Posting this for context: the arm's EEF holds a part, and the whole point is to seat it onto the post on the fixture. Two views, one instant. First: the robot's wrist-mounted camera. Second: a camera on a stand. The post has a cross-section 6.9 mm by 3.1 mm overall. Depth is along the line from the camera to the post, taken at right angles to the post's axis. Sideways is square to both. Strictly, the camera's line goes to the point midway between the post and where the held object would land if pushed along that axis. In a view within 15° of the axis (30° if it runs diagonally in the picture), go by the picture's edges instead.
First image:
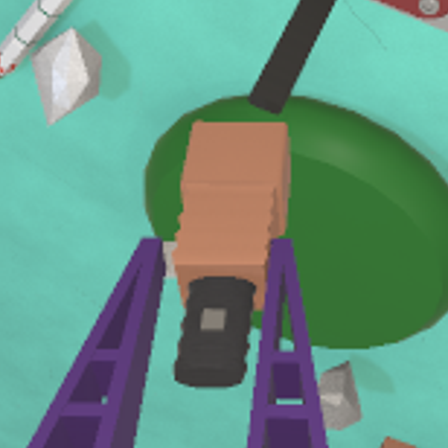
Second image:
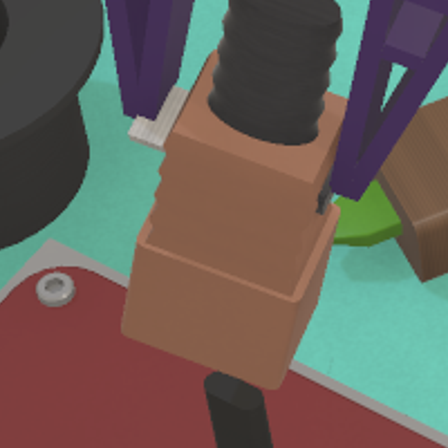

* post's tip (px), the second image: (233, 390)
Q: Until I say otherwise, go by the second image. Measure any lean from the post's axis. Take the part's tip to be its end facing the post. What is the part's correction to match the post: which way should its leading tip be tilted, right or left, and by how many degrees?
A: Right, 13 degrees
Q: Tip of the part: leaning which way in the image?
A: Left
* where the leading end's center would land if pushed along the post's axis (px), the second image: (235, 390)
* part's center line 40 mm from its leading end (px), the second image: (274, 62)
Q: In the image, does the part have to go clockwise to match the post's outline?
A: Yes.
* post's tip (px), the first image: (264, 104)
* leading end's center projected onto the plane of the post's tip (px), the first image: (265, 104)
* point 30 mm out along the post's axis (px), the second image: (195, 199)
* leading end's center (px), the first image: (243, 147)
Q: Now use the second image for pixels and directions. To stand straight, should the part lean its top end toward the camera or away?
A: away
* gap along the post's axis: 12.1 mm
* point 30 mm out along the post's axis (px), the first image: (205, 219)
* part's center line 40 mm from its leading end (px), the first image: (216, 327)
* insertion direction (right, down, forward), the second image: [0.03, 0.65, 0.76]
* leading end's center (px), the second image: (220, 316)
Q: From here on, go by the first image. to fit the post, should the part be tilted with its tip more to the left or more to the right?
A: right
